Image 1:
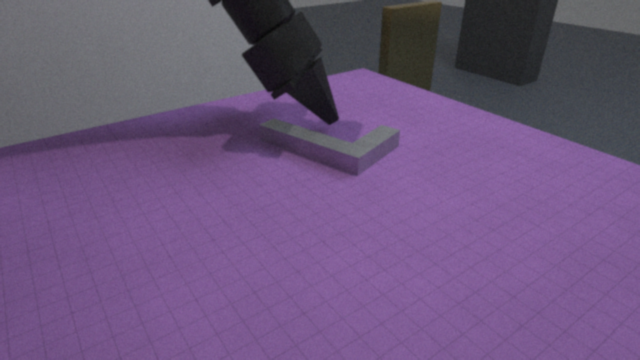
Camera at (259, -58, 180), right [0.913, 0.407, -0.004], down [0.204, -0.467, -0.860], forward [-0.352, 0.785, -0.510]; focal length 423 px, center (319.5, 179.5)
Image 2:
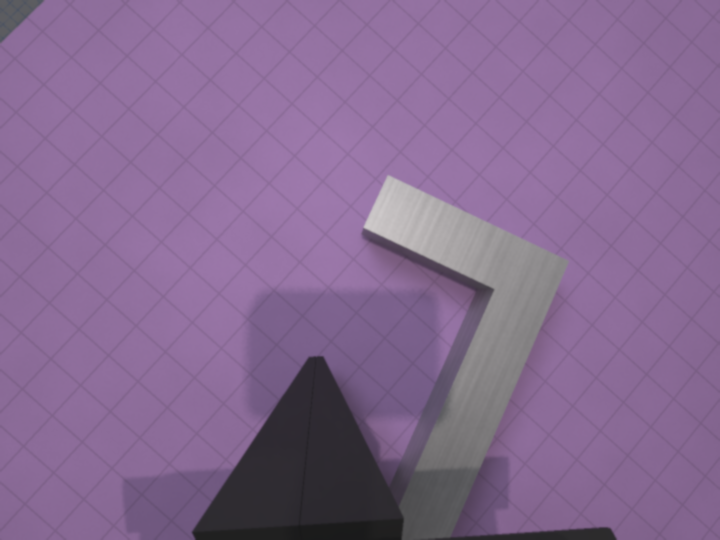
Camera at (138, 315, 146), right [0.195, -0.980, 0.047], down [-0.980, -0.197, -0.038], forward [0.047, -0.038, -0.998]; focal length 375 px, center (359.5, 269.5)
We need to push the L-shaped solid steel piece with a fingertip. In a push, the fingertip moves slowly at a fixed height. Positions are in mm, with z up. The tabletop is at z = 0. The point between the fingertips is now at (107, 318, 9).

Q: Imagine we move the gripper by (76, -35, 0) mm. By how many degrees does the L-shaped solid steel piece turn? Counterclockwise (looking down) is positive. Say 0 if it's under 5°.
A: -27

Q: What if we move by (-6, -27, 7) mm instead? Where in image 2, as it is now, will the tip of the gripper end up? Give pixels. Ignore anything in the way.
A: (388, 403)

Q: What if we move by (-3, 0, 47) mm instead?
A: (301, 421)
